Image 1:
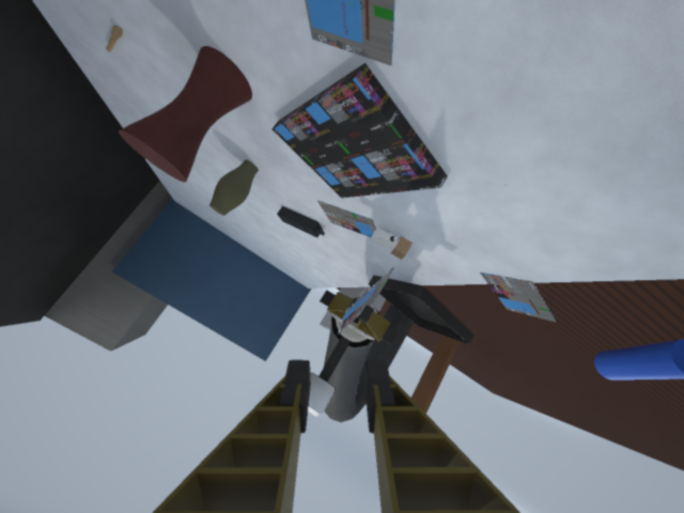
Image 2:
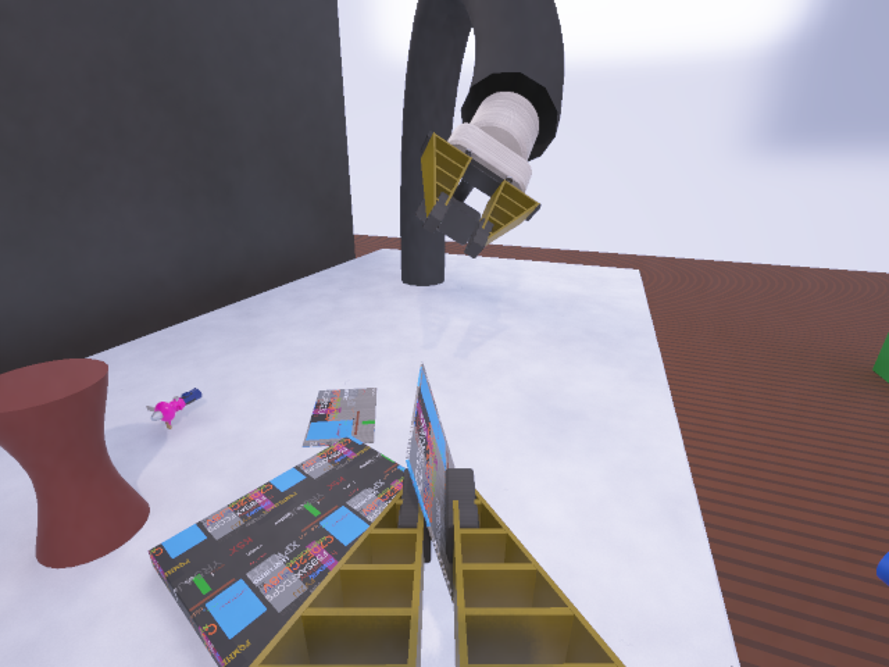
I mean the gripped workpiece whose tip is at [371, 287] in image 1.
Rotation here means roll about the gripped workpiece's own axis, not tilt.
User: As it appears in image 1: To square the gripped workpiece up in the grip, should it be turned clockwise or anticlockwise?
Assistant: anticlockwise
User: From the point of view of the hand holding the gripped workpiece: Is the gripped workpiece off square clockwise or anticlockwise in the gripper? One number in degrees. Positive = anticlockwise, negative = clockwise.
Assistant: +16
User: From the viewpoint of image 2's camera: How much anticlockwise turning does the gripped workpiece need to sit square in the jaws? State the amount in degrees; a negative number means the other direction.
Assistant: -16
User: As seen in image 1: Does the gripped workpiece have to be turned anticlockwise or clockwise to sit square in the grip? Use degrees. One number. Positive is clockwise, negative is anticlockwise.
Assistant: -16
